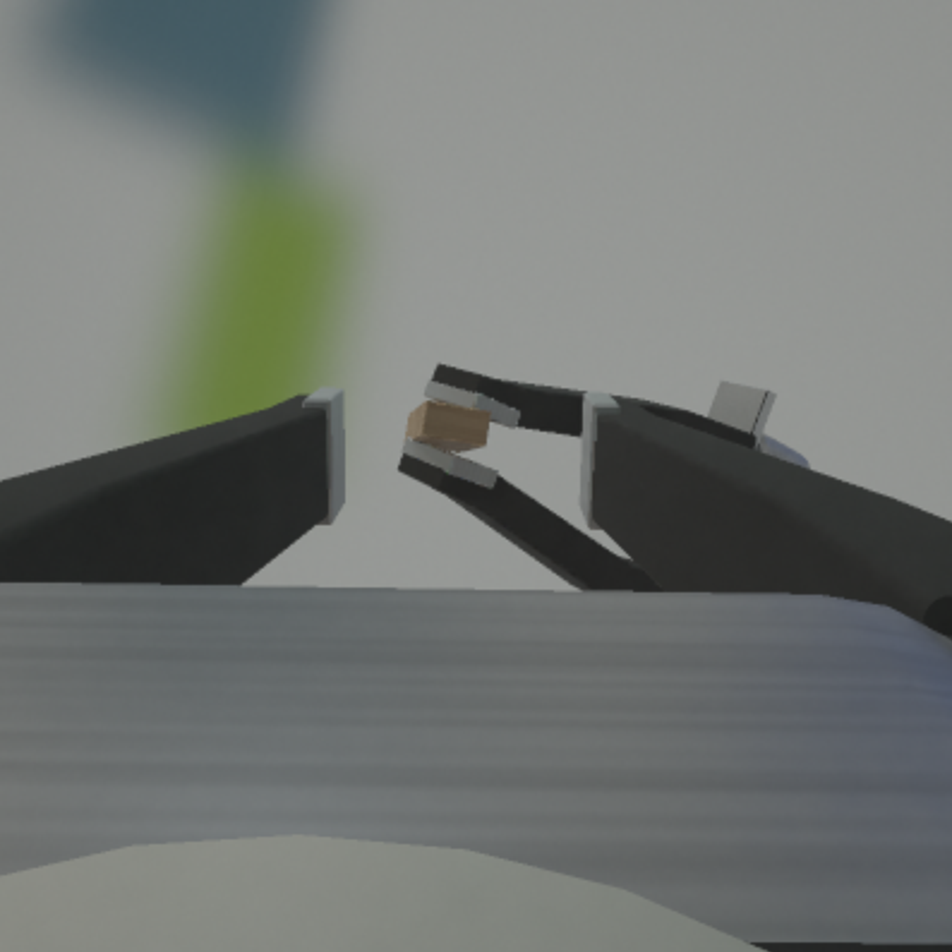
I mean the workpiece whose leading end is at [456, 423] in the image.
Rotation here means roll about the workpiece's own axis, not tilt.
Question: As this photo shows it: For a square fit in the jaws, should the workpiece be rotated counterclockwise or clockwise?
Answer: clockwise
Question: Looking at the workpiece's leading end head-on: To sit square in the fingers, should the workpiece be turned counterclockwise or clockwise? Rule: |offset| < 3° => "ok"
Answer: clockwise
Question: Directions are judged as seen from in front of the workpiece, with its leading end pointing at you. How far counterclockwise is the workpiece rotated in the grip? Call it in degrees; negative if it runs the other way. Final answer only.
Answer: 11.2
